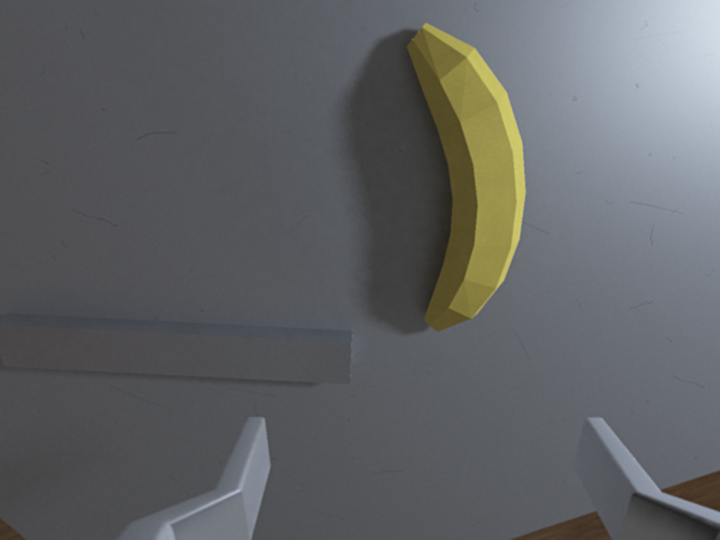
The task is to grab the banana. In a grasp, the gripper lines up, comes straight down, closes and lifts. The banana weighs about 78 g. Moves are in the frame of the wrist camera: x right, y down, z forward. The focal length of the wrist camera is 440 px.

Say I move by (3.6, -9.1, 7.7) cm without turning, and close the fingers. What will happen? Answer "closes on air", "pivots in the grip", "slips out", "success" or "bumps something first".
success

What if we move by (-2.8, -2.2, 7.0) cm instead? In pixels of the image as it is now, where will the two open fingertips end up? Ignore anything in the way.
(239, 337) and (443, 336)

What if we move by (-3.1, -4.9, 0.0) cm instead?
(168, 285) and (477, 284)

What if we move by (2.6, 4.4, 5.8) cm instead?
(354, 491) and (572, 492)

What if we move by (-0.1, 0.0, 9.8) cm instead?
(303, 370) and (483, 370)
